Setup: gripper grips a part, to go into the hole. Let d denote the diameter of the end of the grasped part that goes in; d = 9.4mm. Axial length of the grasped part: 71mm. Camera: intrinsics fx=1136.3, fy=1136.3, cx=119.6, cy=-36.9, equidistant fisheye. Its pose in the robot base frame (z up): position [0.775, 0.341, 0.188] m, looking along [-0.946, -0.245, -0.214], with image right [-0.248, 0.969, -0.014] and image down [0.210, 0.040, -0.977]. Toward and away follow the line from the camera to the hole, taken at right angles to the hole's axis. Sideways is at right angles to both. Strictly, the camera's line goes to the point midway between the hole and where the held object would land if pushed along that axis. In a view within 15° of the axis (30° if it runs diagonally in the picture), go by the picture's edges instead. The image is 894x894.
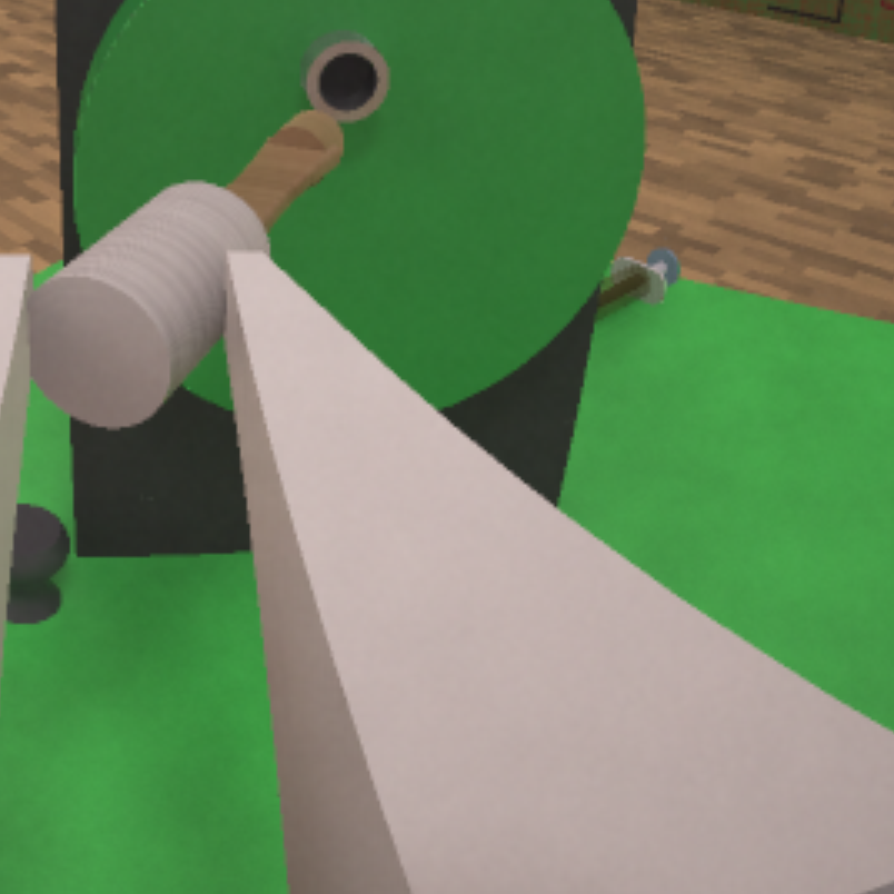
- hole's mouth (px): x=348, y=82
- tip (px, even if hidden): x=315, y=139
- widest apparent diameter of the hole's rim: 58 px
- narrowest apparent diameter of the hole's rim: 53 px
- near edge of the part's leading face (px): x=303, y=112
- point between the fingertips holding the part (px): x=129, y=294
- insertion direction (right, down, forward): [-0.01, -0.21, 0.98]
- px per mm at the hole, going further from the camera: 5.4
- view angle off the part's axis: 25°
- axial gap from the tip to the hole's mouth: 26 mm
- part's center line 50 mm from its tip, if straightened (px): x=392, y=302
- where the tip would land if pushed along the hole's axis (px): x=288, y=85
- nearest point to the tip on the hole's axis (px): x=382, y=135

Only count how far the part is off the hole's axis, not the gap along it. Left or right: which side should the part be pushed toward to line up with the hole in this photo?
right

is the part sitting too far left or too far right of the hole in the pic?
too far left

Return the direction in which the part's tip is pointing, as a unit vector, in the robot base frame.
[-0.98, 0.22, -0.04]

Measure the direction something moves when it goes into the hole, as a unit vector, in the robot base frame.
[-0.97, -0.26, 0.00]

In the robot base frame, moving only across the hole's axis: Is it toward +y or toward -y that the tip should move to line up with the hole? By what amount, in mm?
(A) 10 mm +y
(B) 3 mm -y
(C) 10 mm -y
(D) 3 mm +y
A

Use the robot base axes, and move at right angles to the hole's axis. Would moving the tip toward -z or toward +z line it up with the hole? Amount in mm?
0 mm

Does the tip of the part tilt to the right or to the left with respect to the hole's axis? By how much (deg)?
right, 22°

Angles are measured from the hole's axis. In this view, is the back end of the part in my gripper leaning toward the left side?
Yes

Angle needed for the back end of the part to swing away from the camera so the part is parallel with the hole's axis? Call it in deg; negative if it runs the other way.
17
